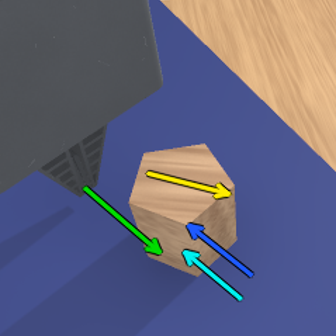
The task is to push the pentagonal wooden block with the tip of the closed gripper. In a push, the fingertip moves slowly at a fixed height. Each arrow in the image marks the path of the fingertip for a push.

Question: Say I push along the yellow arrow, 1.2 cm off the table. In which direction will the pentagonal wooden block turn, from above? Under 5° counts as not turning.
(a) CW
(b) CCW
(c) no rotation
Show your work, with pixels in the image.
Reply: The push goes from (148, 173) to (228, 193).
In the image, it goes mostly right.
The center of mass is at (185, 210). Projected to the push's height, it's at (188, 222).
The push's line passes above the center of mass.
Pushing right, above the center of mass, turns it clockwise.
Answer: a
